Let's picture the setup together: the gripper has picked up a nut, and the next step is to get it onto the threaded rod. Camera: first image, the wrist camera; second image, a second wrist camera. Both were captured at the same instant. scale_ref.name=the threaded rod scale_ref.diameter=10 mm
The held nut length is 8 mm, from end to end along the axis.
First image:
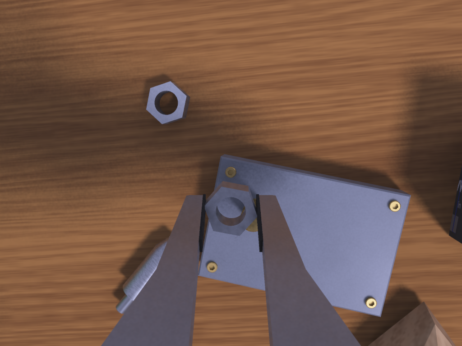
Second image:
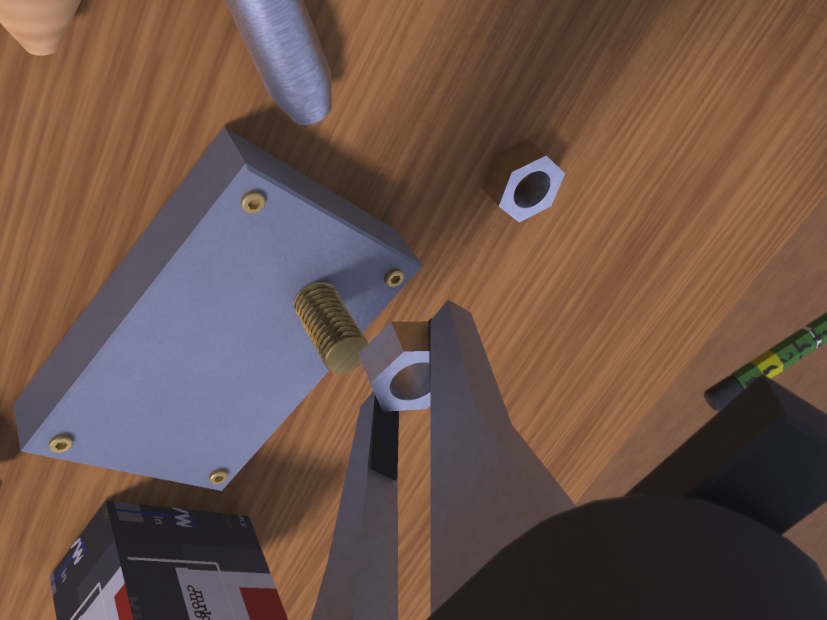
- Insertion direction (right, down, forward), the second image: [-0.43, -0.62, 0.66]
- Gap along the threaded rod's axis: 5.5 mm
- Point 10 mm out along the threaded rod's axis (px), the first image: [251, 225]
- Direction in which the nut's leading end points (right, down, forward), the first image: [0.03, -0.21, 0.98]
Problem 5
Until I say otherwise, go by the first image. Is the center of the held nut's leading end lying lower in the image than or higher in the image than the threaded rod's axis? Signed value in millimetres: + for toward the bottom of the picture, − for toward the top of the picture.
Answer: -6.4
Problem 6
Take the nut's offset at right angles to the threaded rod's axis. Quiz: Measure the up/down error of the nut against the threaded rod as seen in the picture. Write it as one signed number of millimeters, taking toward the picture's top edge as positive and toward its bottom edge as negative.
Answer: +6.4 mm
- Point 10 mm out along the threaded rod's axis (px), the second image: [367, 390]
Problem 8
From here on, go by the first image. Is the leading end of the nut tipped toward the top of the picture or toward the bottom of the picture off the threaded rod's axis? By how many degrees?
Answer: 6° up
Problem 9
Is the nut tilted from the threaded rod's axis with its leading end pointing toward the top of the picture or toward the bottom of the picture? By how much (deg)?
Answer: 6° up
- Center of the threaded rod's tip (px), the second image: [347, 356]
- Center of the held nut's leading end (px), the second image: [402, 350]
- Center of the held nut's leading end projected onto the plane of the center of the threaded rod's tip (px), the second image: [390, 333]
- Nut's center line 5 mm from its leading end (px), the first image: [231, 208]
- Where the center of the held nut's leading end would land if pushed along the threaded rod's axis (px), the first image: [232, 201]
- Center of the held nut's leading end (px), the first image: [231, 204]
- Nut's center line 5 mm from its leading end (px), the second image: [409, 368]
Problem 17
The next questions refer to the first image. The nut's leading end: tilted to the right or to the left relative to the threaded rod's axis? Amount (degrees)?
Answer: 4° left
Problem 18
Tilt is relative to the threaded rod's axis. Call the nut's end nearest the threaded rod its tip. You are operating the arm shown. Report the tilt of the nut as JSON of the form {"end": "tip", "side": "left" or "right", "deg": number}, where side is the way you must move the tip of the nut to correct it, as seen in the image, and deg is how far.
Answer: {"end": "tip", "side": "right", "deg": 4}
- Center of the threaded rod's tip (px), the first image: [253, 219]
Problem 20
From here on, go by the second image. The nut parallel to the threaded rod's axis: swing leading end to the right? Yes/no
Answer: No
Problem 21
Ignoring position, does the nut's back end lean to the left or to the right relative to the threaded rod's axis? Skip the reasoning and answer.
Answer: Left
